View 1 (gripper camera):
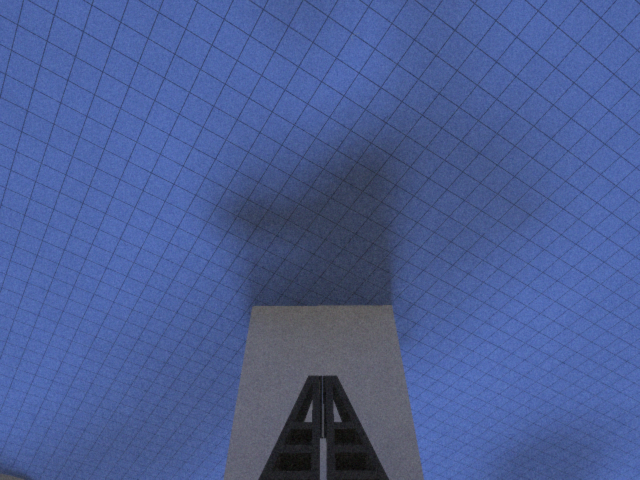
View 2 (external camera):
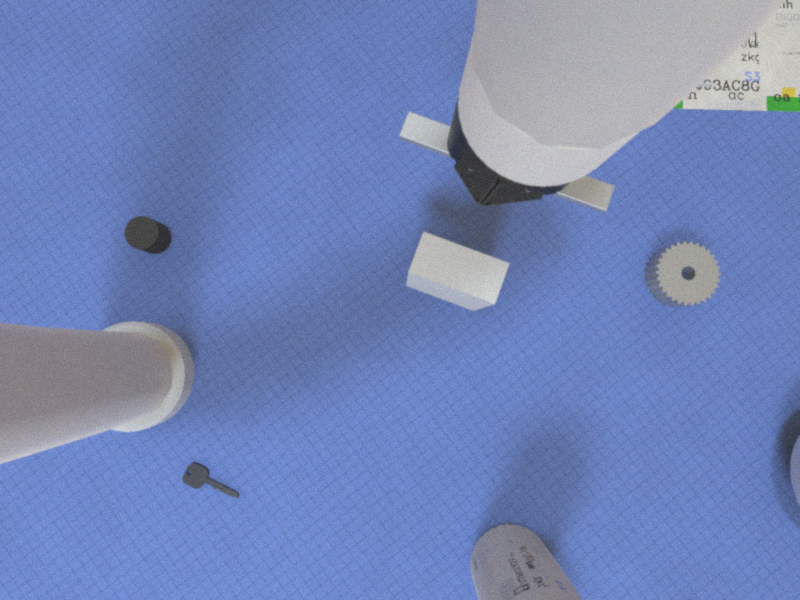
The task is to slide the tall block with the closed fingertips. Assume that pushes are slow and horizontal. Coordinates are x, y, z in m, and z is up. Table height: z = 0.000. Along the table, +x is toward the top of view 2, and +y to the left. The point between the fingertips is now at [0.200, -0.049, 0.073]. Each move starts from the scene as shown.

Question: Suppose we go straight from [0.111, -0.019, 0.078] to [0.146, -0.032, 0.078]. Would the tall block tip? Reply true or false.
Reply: true

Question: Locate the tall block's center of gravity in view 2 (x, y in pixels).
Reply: [451, 275]

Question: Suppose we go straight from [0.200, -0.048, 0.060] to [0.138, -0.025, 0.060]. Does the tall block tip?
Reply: Yes.
